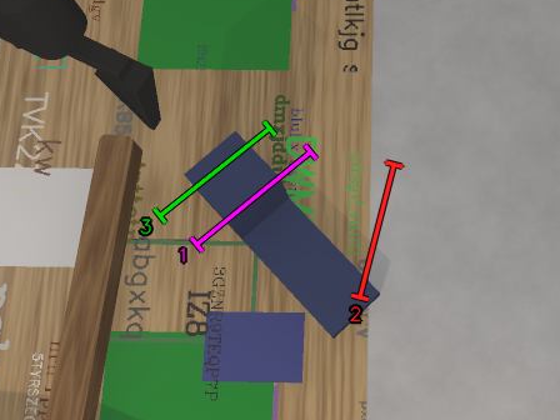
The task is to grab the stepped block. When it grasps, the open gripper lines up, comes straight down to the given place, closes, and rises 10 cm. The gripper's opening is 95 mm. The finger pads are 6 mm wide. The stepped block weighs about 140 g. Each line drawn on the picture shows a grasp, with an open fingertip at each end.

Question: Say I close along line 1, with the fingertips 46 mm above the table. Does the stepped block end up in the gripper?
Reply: Yes
